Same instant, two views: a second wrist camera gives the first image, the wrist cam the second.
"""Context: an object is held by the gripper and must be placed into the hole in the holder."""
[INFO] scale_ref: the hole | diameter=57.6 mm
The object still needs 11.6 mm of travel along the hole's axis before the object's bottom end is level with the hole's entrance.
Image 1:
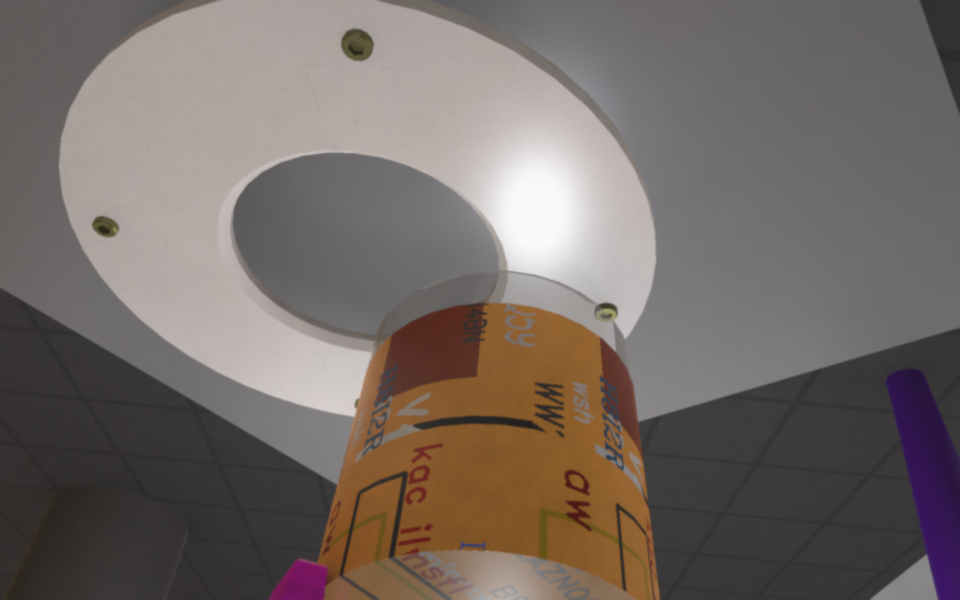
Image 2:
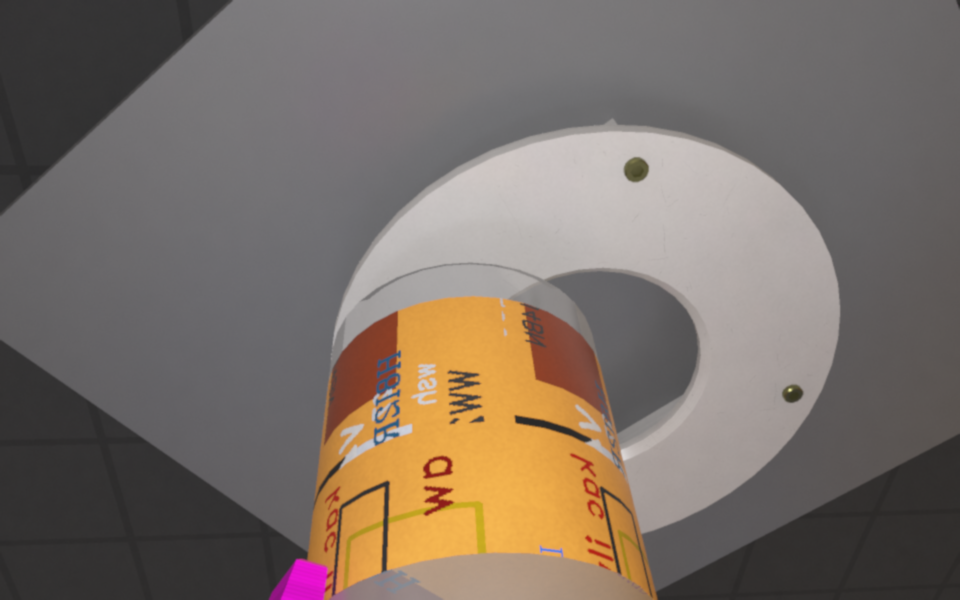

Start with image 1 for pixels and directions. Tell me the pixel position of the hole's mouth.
(363, 266)
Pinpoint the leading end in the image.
(500, 365)
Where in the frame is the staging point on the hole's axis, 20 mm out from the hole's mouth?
(344, 340)
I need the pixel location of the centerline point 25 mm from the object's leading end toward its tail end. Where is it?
(494, 457)
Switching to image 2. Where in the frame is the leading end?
(463, 357)
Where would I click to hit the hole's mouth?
(586, 378)
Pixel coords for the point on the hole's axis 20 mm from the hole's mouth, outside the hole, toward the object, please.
(604, 434)
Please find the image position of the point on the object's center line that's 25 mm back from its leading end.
(469, 451)
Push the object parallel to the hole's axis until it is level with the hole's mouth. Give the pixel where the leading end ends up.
(460, 327)
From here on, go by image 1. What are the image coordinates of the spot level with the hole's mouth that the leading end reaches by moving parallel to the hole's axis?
(503, 324)
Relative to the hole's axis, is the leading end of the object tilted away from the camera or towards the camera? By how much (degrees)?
9.5° away
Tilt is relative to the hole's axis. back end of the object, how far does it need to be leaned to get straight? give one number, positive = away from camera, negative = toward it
+9.5°
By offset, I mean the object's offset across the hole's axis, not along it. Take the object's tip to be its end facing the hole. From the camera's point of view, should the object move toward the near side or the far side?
Toward the near side.
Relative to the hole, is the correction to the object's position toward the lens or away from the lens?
Toward the lens
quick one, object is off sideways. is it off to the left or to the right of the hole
to the right
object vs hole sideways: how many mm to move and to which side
32 mm, left
